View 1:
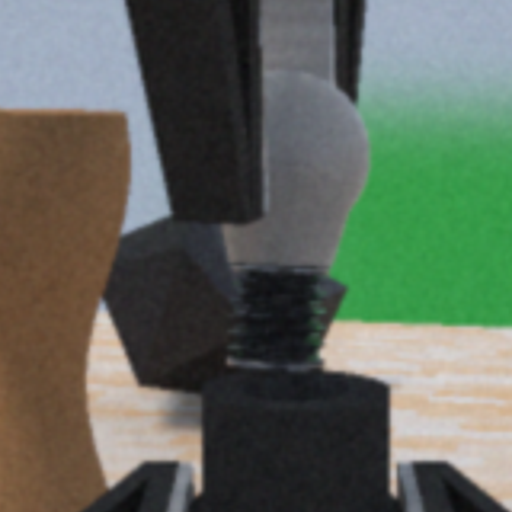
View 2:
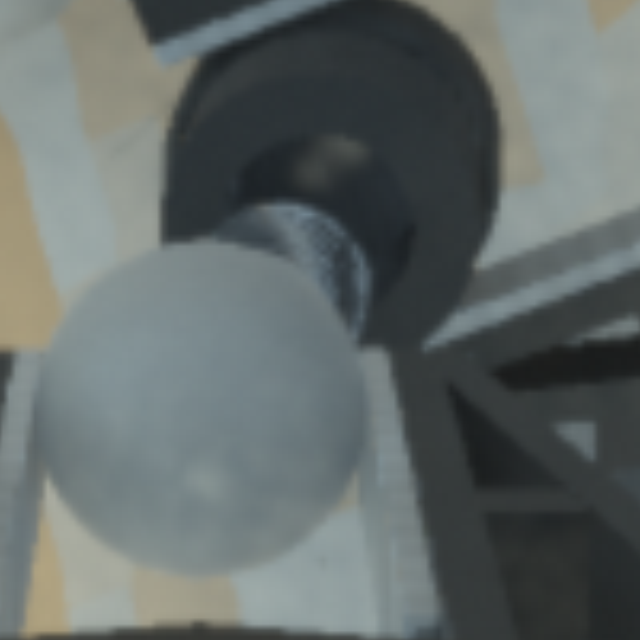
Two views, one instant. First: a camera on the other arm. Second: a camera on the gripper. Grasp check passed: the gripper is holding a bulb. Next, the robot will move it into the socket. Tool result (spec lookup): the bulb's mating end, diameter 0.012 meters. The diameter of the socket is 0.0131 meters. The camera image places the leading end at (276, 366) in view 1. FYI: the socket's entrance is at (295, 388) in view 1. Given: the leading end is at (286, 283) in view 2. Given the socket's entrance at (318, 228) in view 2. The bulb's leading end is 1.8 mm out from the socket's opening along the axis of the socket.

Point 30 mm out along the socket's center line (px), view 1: (296, 125)
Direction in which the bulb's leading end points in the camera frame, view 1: [-0.05, 1.00, 0.02]
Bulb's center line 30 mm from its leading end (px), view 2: (179, 440)
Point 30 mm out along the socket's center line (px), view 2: (283, 375)
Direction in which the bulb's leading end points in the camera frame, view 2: [0.23, -0.19, 0.95]
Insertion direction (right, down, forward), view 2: [0.11, -0.19, 0.98]
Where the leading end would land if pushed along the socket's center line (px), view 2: (288, 275)
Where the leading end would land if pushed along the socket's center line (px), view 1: (276, 382)
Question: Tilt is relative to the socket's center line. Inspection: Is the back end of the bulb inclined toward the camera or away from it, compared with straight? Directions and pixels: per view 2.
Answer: The back end is inclined 2° away from the camera.
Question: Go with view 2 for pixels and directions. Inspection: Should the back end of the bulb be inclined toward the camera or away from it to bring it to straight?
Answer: The back end should be inclined 2° toward the camera.
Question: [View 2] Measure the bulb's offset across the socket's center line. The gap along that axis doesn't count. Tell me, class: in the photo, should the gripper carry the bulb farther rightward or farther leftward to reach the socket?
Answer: It should carry it farther rightward.
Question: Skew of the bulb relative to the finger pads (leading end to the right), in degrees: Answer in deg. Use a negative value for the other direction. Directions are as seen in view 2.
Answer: 13
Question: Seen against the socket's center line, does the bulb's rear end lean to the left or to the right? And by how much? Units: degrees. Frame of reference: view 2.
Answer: Left, 7°
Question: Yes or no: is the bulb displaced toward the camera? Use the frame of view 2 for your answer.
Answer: No
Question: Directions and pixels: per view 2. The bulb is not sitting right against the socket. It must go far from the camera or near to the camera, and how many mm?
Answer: Near to the camera, by 4 mm.
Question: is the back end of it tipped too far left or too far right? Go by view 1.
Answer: right
